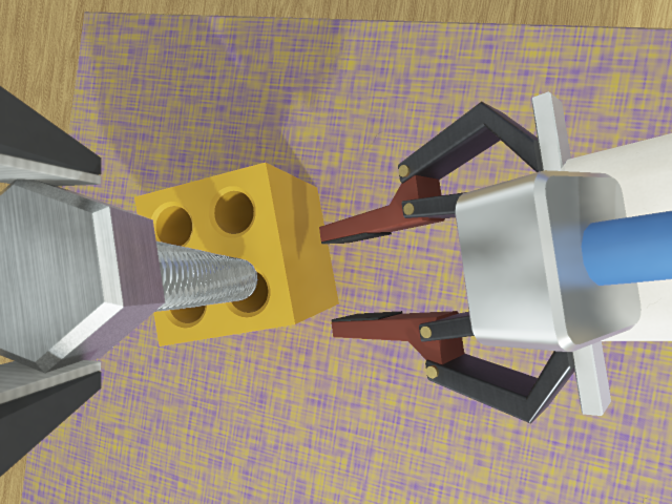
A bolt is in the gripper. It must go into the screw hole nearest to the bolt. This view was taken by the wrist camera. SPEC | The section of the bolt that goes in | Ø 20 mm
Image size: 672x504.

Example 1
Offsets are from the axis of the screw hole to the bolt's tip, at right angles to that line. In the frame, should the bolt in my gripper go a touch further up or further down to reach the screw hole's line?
down
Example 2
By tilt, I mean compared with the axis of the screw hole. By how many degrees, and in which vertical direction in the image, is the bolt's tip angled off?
2° down
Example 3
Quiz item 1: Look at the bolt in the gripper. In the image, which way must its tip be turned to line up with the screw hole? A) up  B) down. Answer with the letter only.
A
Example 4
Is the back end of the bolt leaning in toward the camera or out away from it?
toward
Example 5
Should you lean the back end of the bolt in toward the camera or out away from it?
away
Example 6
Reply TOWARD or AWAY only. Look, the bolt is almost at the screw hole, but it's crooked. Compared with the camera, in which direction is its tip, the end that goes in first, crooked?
AWAY
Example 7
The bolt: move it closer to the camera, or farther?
Farther
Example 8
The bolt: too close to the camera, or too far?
Too close
